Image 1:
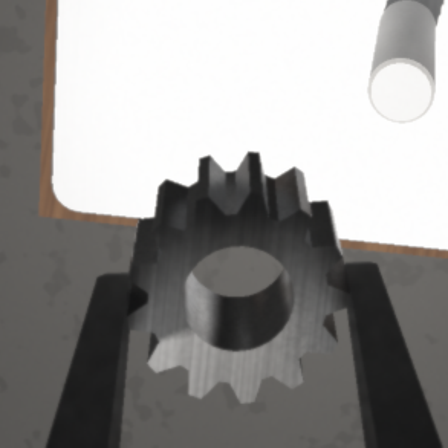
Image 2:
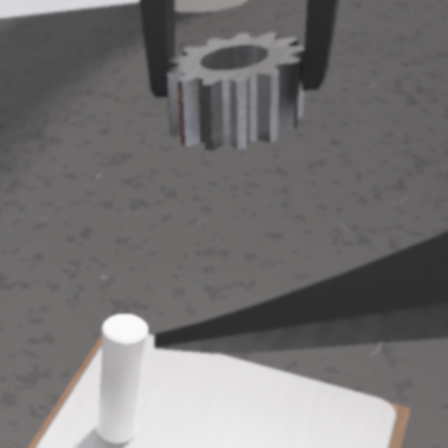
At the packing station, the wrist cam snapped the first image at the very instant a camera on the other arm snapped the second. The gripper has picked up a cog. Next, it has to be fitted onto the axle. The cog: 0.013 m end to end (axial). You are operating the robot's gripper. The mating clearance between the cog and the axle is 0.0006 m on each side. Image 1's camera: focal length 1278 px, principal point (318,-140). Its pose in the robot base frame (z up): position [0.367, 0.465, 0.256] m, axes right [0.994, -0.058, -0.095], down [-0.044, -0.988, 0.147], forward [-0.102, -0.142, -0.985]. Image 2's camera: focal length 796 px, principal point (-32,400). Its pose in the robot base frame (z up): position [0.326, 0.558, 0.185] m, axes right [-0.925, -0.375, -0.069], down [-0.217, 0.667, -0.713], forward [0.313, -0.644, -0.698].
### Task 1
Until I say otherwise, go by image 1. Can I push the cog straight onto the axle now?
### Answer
No. Swing the cog's back end 9 degrees to the left and 2 degrees further from the camera, pivoting on its leading end. Move the cog 17.8 mm to the right and 4.8 mm nearer to the camera. Then slide it straight on.

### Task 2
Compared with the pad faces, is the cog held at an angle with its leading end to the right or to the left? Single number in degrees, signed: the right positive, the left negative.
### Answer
0
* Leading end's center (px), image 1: (237,248)
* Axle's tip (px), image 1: (401,92)
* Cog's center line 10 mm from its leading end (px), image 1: (238,287)
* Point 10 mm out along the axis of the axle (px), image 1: (399,112)
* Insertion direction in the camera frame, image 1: [0.09, -0.15, 0.98]
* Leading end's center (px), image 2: (234,121)
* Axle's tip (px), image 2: (125,326)
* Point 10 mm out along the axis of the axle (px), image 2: (128,295)
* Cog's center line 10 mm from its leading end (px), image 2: (234,72)
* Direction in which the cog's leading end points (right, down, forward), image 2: [0.22, 0.74, 0.63]
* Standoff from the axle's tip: 58.0 mm
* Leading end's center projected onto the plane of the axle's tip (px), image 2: (196,340)
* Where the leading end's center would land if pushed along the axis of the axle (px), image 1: (291,94)
